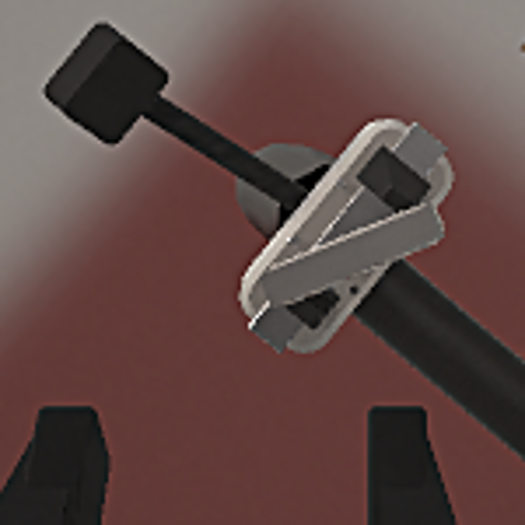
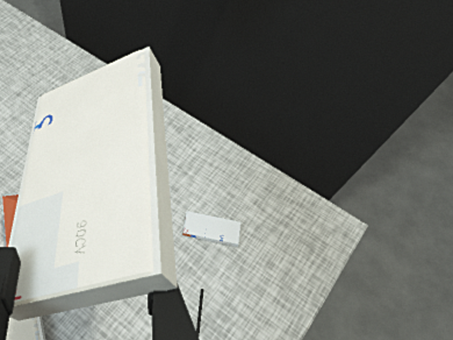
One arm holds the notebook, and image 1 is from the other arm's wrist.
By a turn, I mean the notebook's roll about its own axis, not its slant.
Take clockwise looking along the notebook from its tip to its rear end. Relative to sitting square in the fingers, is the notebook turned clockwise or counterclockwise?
clockwise
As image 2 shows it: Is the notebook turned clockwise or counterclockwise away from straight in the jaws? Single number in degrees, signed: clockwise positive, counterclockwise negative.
-28.3
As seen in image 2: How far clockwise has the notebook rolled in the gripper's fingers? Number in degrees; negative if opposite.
-28.3
